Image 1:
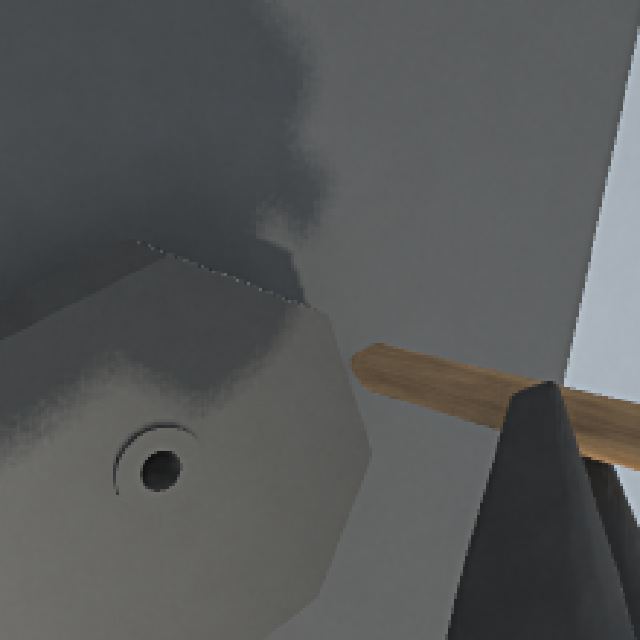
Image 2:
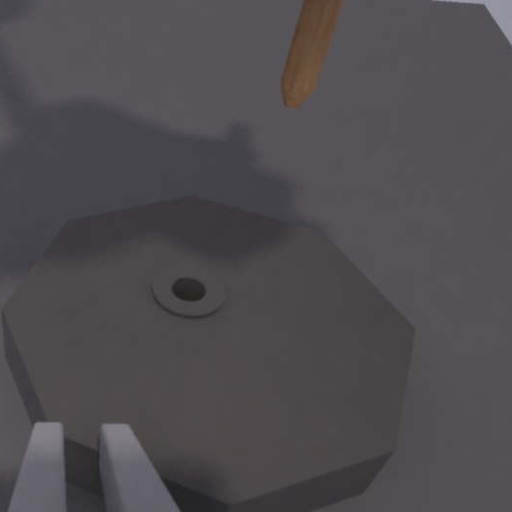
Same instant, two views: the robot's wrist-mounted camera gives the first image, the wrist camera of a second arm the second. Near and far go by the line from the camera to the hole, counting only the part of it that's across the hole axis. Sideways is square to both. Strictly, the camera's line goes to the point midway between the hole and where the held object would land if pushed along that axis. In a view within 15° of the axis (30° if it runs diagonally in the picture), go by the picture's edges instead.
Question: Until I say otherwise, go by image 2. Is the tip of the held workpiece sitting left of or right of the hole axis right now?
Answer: right
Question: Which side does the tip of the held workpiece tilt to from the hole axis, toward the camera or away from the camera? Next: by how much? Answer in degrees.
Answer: toward, 6 degrees
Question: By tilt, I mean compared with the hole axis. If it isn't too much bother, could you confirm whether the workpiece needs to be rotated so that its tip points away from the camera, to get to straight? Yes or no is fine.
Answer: Yes
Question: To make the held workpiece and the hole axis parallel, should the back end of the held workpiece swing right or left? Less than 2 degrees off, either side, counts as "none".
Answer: none
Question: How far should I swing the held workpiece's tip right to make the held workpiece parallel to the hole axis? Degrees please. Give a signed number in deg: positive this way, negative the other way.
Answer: 0
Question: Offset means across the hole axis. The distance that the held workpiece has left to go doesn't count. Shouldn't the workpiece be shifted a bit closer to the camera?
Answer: Yes
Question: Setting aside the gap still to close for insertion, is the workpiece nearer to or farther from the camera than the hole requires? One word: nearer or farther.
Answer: farther
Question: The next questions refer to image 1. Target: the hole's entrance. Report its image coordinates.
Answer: (161, 470)
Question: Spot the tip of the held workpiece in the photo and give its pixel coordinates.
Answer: (358, 362)
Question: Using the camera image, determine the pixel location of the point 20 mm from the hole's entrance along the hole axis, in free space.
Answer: (199, 502)
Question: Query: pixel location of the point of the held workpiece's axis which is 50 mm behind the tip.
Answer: (543, 412)
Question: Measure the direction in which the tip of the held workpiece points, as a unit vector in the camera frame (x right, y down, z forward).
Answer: [-0.67, -0.24, 0.70]
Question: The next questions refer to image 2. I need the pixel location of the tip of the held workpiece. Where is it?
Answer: (291, 105)
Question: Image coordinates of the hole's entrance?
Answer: (188, 289)
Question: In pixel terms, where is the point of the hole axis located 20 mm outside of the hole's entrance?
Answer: (200, 238)
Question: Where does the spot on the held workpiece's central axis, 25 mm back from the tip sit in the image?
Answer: (319, 14)
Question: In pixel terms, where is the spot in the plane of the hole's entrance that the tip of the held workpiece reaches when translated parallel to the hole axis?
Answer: (256, 221)
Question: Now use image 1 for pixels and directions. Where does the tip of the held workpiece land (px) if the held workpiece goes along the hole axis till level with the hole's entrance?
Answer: (255, 316)
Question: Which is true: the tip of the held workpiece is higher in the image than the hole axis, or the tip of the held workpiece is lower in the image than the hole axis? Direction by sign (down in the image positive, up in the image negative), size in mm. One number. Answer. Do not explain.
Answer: -44
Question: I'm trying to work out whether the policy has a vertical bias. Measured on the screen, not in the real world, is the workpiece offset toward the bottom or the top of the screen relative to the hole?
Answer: Top
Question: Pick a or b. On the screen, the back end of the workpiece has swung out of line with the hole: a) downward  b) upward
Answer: b
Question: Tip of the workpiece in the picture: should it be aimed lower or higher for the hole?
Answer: higher
